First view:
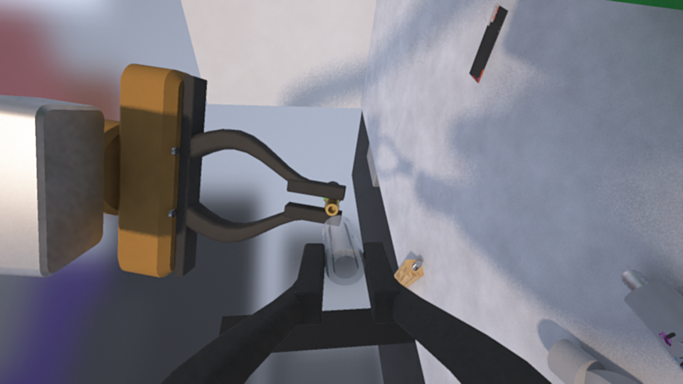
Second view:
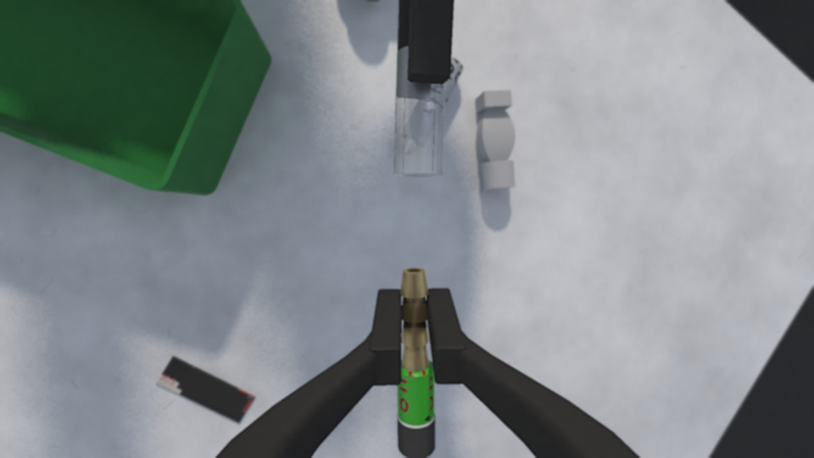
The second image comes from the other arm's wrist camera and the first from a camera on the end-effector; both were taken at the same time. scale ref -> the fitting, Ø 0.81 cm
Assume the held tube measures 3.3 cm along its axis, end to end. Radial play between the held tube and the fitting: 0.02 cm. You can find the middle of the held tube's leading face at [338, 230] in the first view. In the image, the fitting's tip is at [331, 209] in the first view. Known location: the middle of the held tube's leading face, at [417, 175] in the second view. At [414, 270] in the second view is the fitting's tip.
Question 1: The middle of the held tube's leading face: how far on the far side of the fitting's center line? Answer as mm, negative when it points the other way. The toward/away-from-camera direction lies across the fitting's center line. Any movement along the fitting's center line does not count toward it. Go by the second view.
3.2

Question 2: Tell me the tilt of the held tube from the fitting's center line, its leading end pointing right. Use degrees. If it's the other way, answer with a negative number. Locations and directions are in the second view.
-2

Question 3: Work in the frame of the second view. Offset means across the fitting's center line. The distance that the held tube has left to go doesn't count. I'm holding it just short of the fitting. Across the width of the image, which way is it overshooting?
To the right.

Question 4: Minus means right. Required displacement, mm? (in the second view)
1.4 mm
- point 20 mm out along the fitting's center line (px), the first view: [331, 221]
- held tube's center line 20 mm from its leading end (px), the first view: [342, 250]
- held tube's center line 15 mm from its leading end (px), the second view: [419, 121]
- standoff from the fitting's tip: 26.3 mm
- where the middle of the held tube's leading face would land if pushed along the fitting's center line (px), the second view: [418, 267]
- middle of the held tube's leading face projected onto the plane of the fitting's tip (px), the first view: [337, 213]
